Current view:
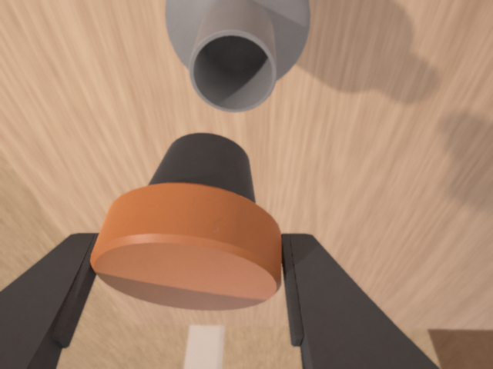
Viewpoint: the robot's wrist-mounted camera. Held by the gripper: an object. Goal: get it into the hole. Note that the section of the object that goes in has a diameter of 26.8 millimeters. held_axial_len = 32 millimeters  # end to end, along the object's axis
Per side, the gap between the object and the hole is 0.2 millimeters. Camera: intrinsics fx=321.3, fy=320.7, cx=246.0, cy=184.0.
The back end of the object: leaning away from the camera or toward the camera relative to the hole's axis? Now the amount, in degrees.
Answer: Away, 6.1°
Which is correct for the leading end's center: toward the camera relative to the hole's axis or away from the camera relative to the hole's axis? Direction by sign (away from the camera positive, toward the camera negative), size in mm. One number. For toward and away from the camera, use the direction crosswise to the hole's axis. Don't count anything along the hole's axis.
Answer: 3.1
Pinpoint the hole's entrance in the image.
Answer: (233, 75)
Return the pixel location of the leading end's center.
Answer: (208, 163)
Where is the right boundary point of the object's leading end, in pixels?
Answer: (249, 169)
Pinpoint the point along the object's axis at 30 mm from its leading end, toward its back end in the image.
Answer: (189, 273)
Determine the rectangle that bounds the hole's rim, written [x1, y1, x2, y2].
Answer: [193, 35, 272, 109]
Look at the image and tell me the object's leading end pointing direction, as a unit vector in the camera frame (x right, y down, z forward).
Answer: [0.06, -0.79, 0.61]
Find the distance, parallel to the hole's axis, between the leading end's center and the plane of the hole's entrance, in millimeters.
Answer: 41.3 mm
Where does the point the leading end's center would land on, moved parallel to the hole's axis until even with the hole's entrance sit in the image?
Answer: (220, 82)
